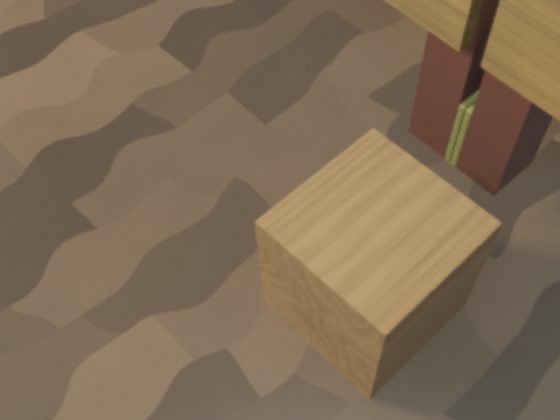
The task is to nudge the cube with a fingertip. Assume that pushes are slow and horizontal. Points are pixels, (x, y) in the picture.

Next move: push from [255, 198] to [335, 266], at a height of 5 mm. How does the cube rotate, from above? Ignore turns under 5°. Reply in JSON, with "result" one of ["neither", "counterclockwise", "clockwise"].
{"result": "neither"}
